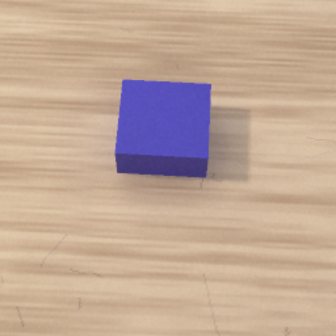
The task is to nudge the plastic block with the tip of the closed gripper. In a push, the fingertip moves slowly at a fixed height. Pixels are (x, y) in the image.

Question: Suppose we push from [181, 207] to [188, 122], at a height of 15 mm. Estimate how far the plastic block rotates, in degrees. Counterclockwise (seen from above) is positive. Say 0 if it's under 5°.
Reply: 38
